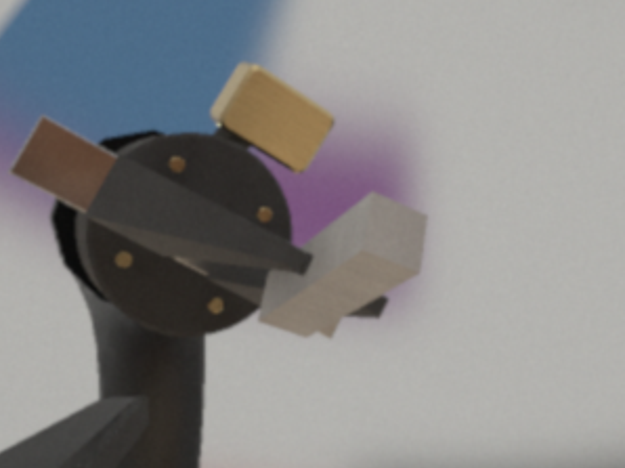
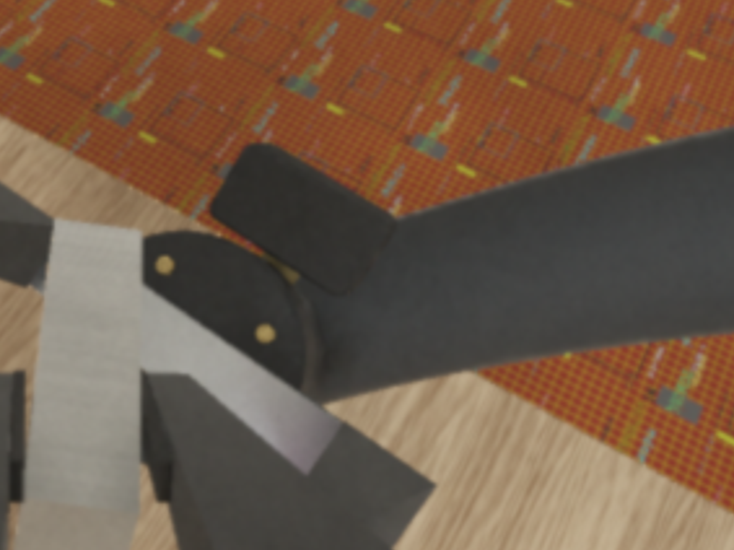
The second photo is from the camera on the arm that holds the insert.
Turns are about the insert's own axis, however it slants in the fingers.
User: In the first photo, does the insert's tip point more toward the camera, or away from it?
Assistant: Toward

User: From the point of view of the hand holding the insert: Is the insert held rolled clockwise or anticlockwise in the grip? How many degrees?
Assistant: Clockwise, 6°

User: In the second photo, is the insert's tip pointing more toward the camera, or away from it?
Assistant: Away
